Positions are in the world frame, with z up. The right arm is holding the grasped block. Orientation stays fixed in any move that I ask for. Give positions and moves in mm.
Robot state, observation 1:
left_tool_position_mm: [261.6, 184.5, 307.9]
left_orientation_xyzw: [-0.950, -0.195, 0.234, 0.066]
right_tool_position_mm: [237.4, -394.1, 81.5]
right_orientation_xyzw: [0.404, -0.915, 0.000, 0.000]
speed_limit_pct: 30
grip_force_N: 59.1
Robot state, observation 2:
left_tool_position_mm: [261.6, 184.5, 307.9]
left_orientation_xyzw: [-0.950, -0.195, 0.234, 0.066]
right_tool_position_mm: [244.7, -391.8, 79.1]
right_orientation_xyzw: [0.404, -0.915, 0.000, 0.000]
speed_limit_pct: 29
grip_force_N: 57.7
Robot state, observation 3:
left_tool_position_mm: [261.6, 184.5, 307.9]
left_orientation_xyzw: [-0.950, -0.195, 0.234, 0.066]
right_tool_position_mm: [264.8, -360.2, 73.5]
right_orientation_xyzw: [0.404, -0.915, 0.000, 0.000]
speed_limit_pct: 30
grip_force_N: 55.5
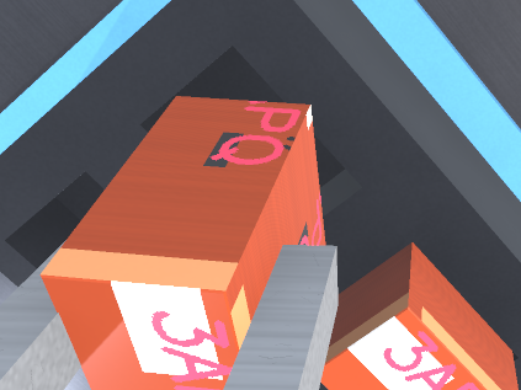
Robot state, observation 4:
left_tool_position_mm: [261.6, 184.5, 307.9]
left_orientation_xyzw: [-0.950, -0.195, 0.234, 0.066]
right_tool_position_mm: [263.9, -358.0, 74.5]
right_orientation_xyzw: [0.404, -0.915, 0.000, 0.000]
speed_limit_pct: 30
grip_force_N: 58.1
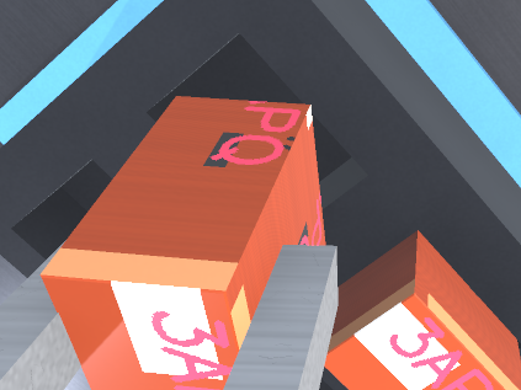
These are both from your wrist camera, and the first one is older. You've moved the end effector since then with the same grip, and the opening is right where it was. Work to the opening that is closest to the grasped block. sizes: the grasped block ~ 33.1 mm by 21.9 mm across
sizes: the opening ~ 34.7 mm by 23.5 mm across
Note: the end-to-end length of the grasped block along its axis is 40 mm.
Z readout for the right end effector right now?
74.5
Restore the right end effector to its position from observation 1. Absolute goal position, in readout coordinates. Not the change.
[237.4, -394.1, 81.5]
